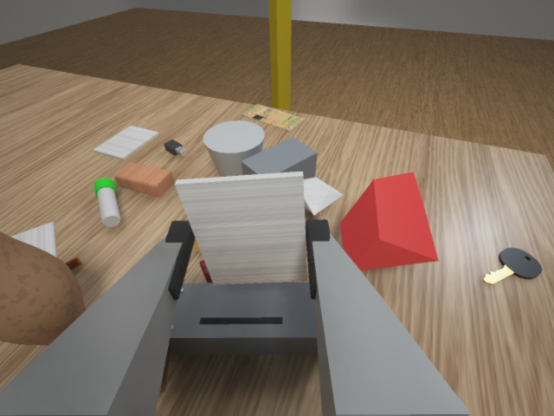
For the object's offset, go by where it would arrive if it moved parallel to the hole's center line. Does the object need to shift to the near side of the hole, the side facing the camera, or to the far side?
near

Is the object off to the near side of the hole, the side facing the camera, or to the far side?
far

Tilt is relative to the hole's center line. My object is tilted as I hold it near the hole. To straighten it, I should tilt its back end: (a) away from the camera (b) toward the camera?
b

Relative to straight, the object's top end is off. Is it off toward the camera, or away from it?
away

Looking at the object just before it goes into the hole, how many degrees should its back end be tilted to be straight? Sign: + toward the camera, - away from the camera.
+6°

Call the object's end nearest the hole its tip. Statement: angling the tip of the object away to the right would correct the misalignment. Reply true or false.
false

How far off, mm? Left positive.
-14 mm

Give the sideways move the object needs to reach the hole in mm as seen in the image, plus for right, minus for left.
-14 mm
